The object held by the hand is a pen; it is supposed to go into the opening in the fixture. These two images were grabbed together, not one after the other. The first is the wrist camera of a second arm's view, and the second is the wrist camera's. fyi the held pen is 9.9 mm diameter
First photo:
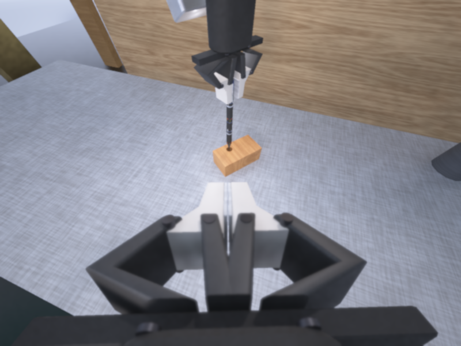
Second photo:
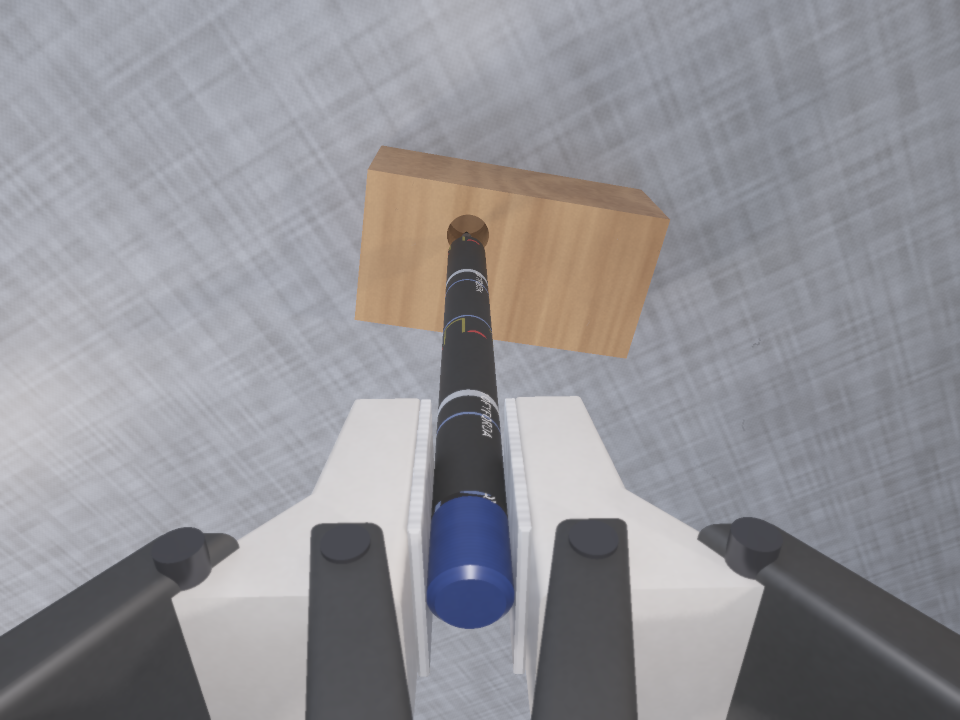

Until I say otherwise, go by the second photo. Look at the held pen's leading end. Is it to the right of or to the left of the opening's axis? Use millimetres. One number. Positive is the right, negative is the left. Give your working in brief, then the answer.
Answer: Leading end at [466, 233], opening at [467, 235]
Gap along the axis ≈ 0.2 mm
Pushed straight in, it lands at [466, 233]
Its miss has a component of 1.5 px to the left
Scale that way ≈ 3.46 px/mm
Offset = 1.5 / 3.46 = 0.4 mm
Final answer: -0.4
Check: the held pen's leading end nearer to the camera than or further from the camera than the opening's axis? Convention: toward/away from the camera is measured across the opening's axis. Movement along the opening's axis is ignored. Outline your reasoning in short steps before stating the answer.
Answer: The second photo: leading end at [466, 233], opening at [467, 235]
The first photo: leading end at [228, 149], opening at [229, 149]
Let g be the gap along the axis, d the offset away from the second photo's camera, and s the offset to the right in the second photo
s ≈ -0.4 mm
In the second photo it looks -0.6 mm out along the axis: 0.31 g + 0.95 d = -0.6
In the first photo it looks 0.2 mm out along the axis: 0.68 g - 0.53 d + 0.51 s = 0.2
Solving: g = 0.1 mm, d = -0.7 mm
Final answer: nearer
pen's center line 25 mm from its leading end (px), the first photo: [229, 139]
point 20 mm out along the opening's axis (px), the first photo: [229, 141]
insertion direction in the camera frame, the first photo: [-0.02, 0.56, 0.83]
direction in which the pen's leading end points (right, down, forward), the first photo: [-0.02, 0.56, 0.83]
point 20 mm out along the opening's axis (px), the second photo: [468, 259]
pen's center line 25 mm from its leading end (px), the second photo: [466, 263]
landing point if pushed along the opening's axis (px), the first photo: [228, 149]
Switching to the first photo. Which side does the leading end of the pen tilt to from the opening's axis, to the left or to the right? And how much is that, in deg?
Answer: 0°
